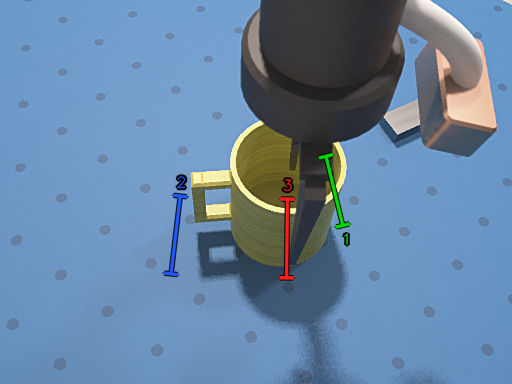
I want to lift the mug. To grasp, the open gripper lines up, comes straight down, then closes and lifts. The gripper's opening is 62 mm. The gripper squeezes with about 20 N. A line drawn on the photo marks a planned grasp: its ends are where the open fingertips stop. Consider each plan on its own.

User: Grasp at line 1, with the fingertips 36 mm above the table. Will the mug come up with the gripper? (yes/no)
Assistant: no

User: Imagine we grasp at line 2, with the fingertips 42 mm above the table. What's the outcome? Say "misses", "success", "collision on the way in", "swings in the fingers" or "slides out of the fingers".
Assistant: misses
